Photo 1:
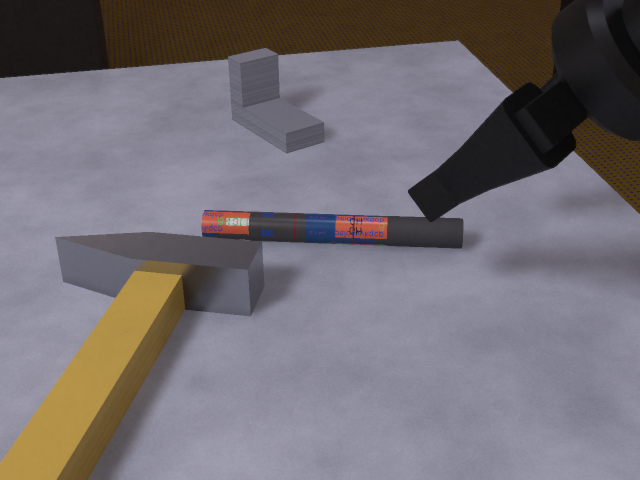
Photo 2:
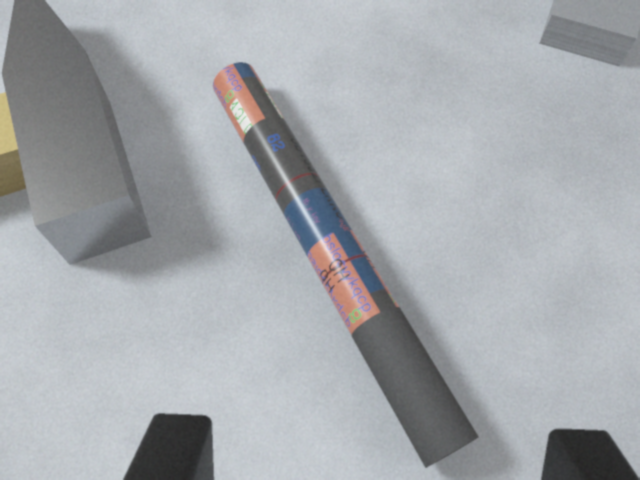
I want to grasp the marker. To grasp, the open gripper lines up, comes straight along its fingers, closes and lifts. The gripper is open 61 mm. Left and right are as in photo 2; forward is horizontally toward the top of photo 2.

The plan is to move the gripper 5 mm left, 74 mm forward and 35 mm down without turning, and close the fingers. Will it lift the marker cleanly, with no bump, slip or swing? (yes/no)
no
